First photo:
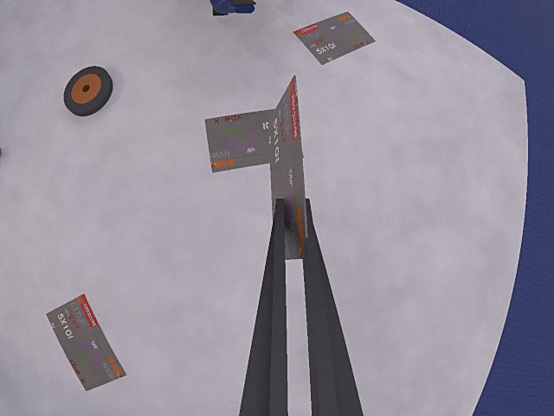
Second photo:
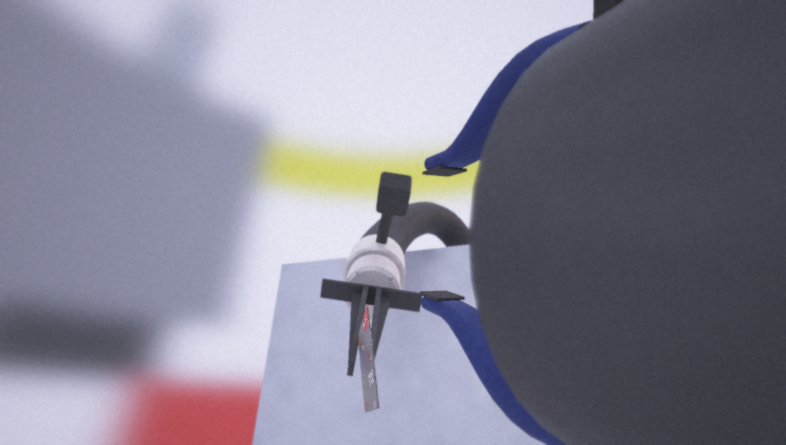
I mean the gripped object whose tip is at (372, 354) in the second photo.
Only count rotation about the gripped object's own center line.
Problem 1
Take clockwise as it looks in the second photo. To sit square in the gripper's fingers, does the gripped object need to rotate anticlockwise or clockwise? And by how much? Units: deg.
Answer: clockwise, 15°

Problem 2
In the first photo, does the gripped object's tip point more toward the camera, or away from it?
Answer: away
